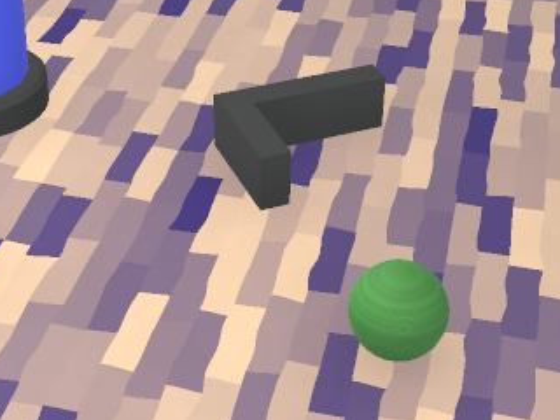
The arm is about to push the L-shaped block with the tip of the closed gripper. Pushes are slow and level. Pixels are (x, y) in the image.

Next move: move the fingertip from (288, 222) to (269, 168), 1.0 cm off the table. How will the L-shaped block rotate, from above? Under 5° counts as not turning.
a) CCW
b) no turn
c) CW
c
